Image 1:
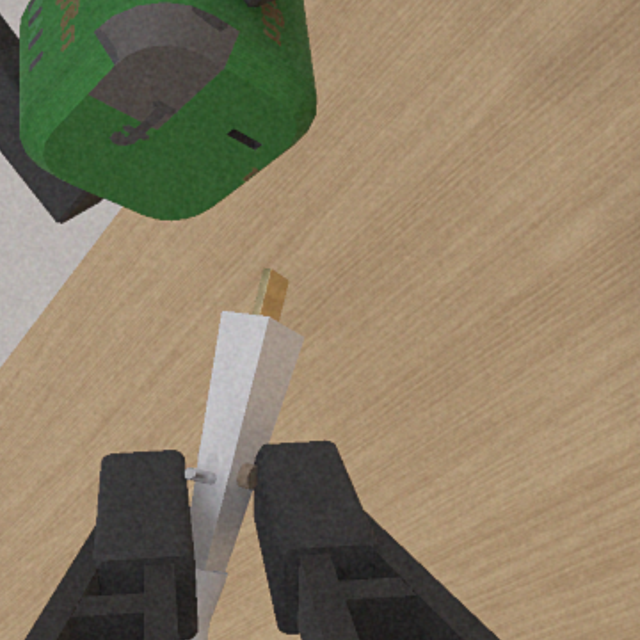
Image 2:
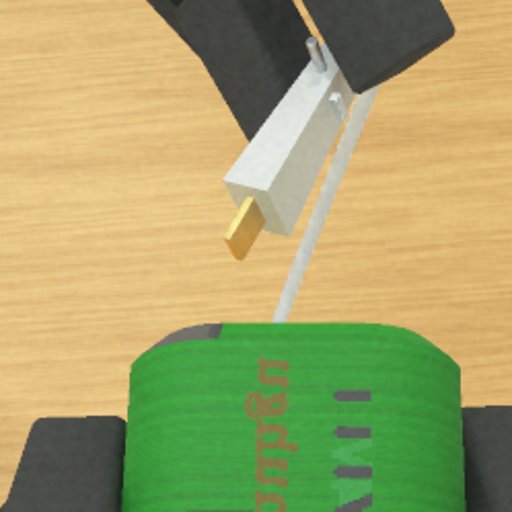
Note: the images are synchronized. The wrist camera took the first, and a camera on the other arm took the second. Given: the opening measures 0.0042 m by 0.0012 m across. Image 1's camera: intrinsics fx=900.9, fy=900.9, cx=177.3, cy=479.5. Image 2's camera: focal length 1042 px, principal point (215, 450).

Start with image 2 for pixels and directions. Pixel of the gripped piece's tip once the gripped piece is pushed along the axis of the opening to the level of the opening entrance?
(228, 401)
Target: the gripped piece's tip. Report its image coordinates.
(232, 249)
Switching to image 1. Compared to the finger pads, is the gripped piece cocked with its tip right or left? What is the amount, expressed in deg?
right, 17°
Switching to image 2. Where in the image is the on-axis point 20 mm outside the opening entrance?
(243, 210)
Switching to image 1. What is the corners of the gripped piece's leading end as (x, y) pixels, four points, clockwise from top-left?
(263, 267), (271, 268), (289, 280), (281, 279)
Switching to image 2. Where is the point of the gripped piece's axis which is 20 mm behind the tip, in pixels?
(323, 95)
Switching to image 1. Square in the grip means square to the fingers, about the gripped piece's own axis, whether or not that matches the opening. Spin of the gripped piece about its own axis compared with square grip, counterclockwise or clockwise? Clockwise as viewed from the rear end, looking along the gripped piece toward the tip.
counterclockwise
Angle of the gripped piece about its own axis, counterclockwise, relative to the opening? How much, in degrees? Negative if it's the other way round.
-18
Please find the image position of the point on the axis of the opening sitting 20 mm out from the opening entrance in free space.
(262, 307)
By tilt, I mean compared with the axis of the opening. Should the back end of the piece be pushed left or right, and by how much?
Right, 20°
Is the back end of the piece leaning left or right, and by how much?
Left, 20°
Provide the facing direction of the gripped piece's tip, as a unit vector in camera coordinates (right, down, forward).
[0.24, -0.97, -0.02]
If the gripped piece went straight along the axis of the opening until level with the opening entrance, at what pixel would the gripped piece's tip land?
(261, 139)
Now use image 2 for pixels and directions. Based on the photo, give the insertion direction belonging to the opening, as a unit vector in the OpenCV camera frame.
[-0.03, 0.95, -0.30]
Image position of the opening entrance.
(238, 396)
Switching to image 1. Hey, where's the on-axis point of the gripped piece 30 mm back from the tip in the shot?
(203, 567)
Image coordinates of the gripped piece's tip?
(276, 274)
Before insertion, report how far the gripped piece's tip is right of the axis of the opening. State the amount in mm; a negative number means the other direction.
+1.8
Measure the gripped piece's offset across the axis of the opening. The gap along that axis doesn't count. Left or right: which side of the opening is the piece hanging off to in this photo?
right
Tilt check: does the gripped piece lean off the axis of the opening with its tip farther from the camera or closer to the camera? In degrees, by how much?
closer, 18°
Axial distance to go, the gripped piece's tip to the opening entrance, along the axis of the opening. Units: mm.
16.4 mm
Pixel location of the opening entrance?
(244, 139)
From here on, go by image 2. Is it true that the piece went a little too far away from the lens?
Yes
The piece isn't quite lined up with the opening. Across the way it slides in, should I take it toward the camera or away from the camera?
toward
